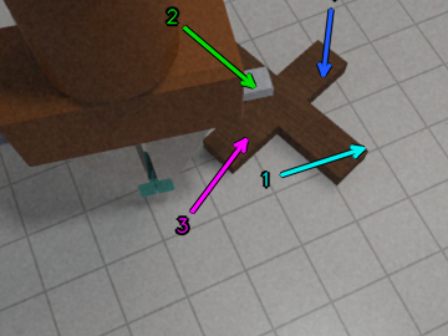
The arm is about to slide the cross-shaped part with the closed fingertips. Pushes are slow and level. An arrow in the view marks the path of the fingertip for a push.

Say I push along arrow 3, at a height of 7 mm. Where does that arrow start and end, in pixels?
From (192, 211) to (245, 140)

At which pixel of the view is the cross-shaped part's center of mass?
(276, 104)

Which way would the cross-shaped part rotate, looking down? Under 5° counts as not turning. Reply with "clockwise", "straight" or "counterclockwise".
straight
